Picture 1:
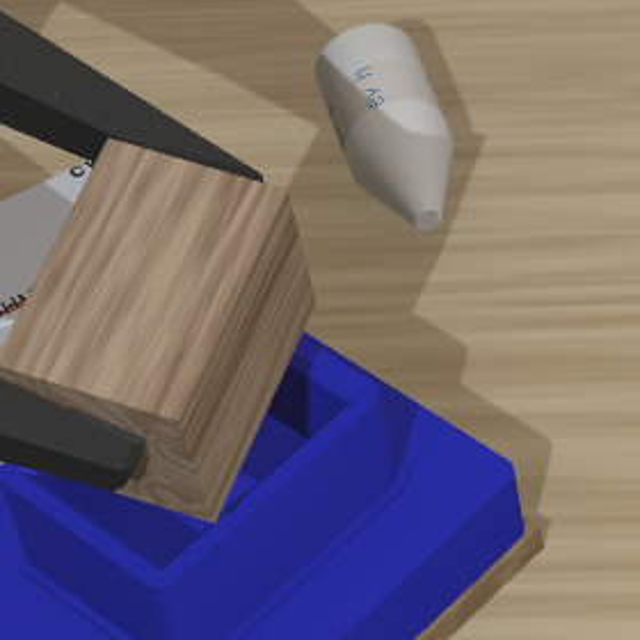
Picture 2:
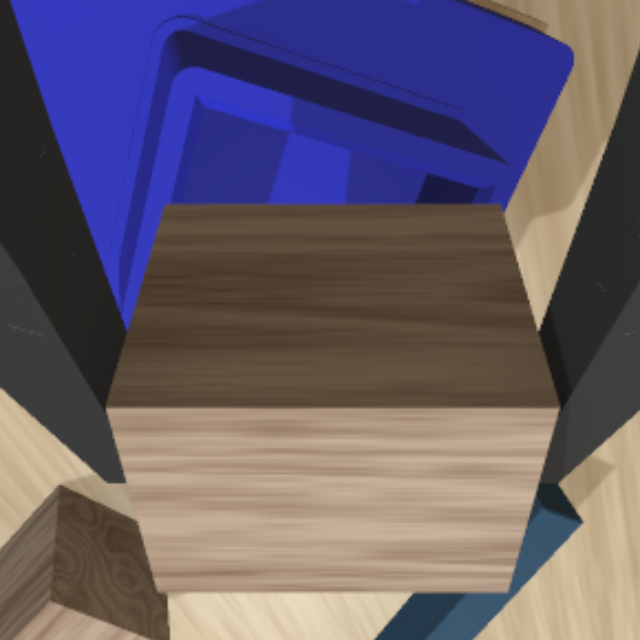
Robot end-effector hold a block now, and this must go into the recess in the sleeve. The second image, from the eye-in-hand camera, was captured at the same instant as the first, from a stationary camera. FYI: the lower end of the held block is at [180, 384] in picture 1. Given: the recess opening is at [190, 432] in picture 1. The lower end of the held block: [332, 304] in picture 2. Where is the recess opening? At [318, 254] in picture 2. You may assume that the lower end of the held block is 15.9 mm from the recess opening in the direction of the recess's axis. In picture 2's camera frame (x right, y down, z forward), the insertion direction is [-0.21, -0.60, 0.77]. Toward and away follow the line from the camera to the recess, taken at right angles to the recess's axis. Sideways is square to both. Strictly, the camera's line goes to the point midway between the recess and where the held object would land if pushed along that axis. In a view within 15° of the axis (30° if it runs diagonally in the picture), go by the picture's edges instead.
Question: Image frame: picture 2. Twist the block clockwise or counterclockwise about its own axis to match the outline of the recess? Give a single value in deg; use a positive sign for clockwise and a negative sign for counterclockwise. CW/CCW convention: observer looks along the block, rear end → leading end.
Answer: 20

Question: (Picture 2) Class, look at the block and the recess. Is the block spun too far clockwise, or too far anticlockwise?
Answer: anticlockwise

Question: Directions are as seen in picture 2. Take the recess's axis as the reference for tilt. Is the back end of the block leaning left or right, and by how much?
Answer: Left, 14°

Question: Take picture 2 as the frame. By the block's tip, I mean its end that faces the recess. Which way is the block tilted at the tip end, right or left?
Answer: Right

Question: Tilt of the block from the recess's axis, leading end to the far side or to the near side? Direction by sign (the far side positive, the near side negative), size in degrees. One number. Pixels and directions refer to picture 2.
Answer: -2

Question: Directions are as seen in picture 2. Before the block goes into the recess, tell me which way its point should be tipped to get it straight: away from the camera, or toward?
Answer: Away
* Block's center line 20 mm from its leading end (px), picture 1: [163, 336]
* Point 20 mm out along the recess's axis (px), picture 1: [171, 365]
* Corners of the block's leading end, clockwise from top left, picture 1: [147, 251], [316, 302], [215, 524], [40, 469]
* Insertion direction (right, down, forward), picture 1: [0.06, 0.72, 0.69]
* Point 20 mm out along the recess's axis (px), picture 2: [343, 307]
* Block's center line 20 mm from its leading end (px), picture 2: [332, 384]
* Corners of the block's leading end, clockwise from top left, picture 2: [164, 203], [500, 203], [470, 386], [195, 386]
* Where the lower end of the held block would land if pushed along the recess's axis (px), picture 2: [314, 262]
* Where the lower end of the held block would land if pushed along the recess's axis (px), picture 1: [194, 436]
